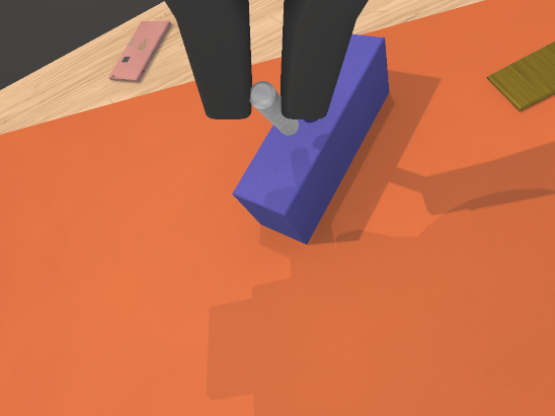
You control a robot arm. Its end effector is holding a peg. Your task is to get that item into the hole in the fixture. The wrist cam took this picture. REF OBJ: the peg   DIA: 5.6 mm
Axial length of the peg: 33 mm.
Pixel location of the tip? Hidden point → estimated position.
(289, 126)
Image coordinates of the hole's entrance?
(311, 115)
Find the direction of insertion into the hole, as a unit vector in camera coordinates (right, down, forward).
[0.35, 0.37, 0.86]
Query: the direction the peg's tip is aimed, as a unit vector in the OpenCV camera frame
[0.23, -0.08, 0.97]
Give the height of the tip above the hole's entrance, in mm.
10
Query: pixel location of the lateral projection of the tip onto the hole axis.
(304, 94)
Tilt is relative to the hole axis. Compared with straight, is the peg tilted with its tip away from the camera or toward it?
It's tilted with its tip away from the camera.
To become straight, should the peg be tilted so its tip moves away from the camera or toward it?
It should be tilted so its tip moves toward the camera.
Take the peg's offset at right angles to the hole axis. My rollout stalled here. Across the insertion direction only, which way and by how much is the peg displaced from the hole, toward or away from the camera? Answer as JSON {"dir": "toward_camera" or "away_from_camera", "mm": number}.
{"dir": "toward_camera", "mm": 9}
